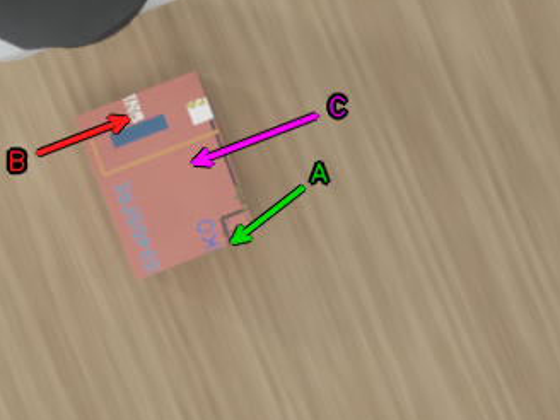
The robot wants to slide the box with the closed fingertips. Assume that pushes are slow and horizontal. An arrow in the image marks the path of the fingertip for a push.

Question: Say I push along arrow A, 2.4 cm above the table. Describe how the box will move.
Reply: It slides, and turns clockwise by about 20° (seen from above).

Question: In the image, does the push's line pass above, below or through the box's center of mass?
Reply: Below it

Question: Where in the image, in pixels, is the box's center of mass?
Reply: (167, 174)

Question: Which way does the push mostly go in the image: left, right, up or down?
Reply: left

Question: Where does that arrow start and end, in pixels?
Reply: From (301, 188) to (234, 241)
